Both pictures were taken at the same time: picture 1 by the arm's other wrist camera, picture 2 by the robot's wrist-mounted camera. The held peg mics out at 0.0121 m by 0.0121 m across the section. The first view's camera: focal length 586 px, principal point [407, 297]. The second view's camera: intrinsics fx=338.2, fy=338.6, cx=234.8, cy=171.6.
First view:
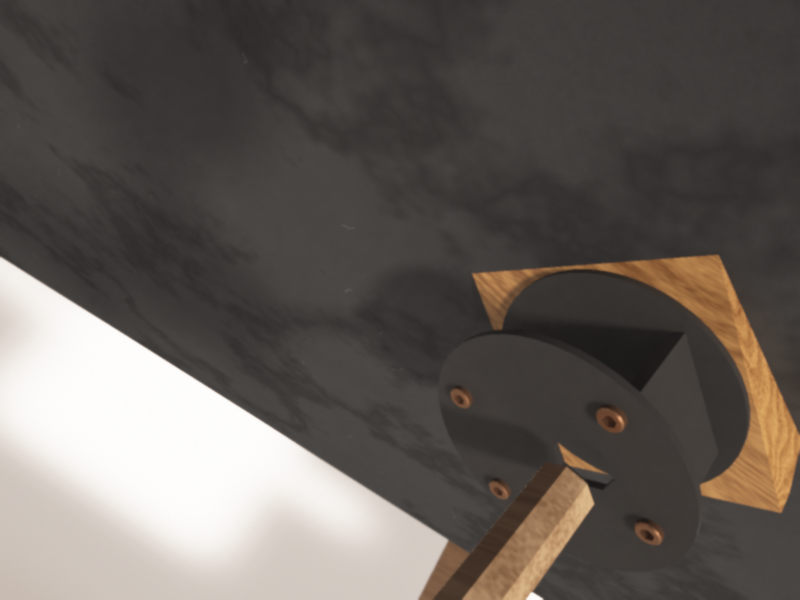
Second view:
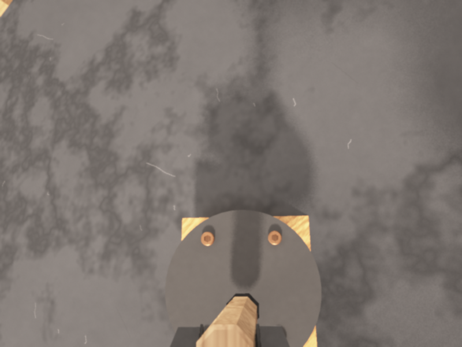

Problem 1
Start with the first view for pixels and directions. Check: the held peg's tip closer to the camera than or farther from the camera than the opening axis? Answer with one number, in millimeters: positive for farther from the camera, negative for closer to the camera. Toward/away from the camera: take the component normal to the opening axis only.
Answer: 0.0
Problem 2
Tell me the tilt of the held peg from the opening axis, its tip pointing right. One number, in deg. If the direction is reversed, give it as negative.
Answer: 0
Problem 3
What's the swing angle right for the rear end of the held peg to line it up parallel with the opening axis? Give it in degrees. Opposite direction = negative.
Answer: 0
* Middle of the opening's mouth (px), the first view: [582, 463]
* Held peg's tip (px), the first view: [567, 484]
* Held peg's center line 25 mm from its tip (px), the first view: [498, 573]
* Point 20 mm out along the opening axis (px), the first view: [533, 528]
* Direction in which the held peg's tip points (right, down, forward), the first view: [0.66, -0.47, 0.58]
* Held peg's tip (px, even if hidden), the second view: [241, 313]
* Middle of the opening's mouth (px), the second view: [242, 310]
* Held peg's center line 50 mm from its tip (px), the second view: [230, 342]
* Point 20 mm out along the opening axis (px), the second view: [239, 318]
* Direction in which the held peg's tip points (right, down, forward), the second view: [0.07, 0.26, 0.96]
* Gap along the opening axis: 6.9 mm
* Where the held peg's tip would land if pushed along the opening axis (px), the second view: [242, 310]
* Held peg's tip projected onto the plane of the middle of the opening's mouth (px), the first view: [583, 463]
